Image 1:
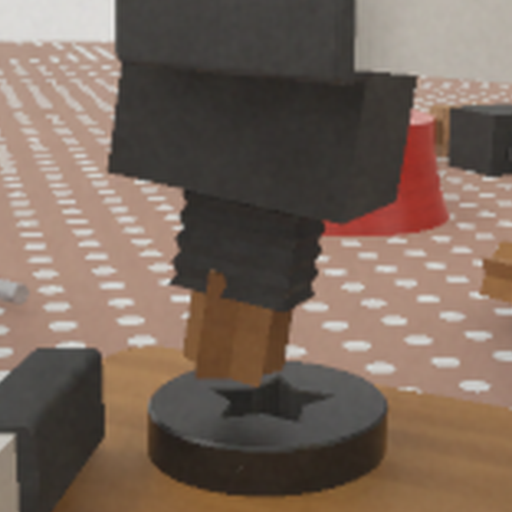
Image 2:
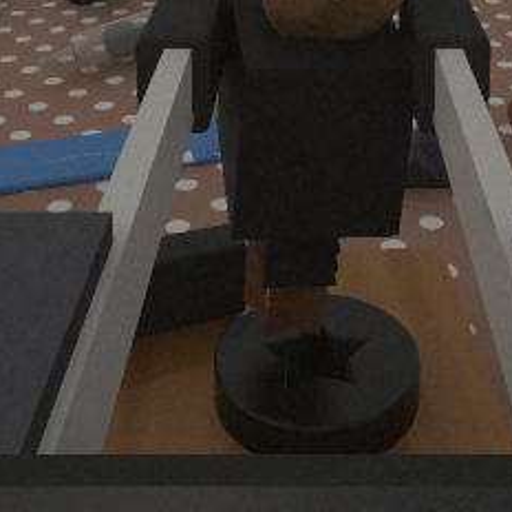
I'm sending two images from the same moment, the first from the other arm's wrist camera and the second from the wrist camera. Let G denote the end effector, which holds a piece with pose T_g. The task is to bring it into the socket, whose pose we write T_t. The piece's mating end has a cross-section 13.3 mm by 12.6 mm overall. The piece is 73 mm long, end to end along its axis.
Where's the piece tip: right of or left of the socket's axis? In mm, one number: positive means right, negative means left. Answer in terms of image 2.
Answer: -4.6
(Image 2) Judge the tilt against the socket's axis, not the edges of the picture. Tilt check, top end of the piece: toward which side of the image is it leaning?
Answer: Right
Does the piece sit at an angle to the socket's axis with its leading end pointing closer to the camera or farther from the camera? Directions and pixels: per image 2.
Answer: Farther
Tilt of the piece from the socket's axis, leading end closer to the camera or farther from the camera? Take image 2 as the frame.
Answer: Farther
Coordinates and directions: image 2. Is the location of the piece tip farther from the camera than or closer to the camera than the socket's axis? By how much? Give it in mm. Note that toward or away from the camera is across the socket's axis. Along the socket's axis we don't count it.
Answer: 3.0 mm farther
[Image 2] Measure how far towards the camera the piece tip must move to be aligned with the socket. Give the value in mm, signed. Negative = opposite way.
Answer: 3.0
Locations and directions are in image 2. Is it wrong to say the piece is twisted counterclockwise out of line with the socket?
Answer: No
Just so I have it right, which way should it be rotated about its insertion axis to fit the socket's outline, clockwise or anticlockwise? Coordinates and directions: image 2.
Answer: Clockwise
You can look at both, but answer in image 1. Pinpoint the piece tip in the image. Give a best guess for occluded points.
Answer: (231,369)
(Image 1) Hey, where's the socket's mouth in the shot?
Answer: (269,399)
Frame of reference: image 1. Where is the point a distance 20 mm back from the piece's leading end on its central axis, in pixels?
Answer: (254,218)
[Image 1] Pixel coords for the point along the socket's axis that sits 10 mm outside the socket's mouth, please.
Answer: (270,326)
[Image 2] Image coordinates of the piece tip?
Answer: (286,311)
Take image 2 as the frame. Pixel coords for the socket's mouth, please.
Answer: (317,353)
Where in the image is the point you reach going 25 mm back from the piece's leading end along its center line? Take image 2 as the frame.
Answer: (300,168)
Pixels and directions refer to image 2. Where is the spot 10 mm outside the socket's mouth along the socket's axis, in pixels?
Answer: (317,293)
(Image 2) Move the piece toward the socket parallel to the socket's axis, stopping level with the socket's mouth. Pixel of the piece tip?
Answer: (287,340)
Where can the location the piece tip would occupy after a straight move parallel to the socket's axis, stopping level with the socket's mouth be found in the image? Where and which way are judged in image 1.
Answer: (230,406)
